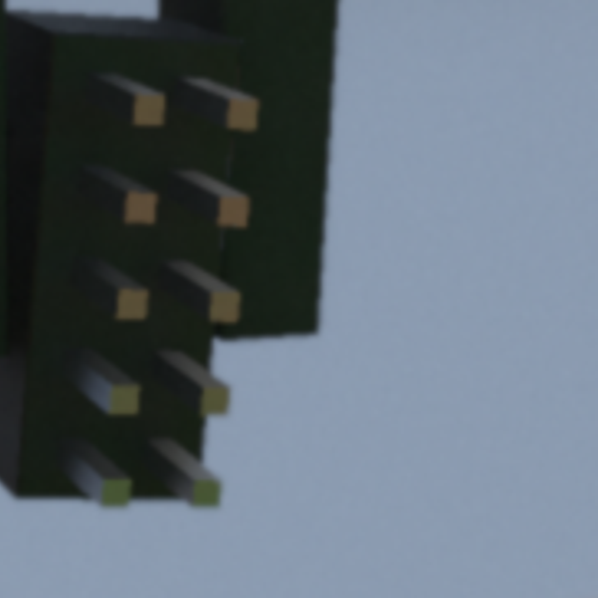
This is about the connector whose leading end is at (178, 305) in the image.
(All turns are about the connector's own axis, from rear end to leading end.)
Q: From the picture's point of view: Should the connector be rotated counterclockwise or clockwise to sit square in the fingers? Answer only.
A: counterclockwise
